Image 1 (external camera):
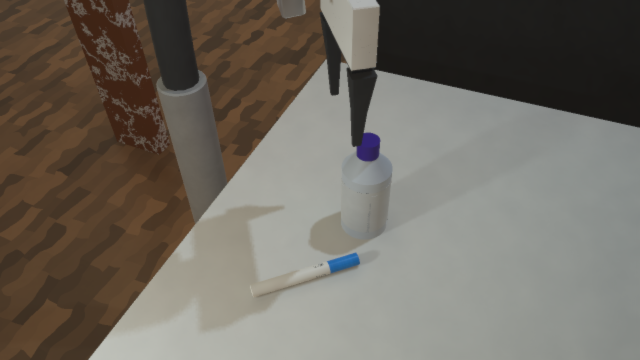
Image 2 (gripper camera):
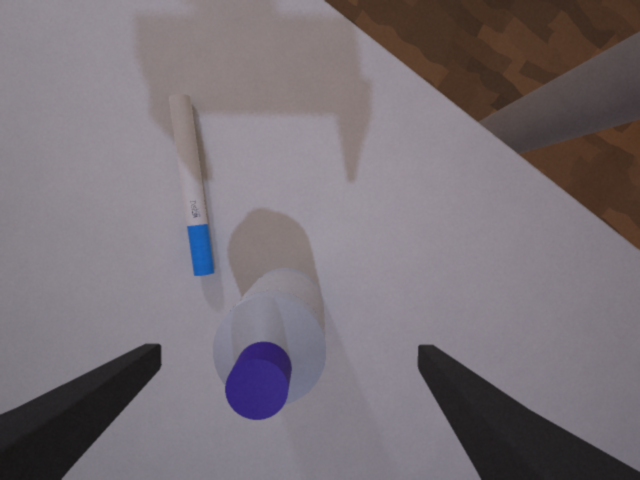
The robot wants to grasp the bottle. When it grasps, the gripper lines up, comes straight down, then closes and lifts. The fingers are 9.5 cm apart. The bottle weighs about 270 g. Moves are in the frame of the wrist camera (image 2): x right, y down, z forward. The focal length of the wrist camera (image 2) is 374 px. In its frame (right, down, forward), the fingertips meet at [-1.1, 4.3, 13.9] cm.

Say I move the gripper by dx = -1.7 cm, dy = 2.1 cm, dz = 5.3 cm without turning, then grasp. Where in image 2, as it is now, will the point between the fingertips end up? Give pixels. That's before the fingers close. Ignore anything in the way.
[264, 365]

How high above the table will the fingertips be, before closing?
12.2 cm

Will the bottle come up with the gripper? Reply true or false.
true
